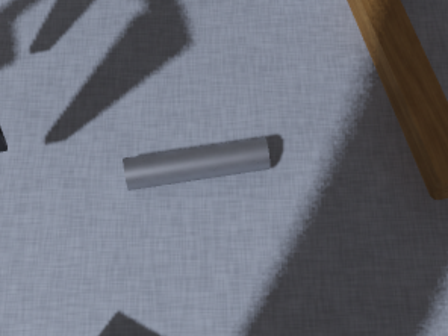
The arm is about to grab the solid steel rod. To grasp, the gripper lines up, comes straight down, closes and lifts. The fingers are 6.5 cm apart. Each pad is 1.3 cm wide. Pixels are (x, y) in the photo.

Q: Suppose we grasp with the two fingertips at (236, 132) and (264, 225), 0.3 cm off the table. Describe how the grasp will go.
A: It's held firmly, and lifts cleanly.
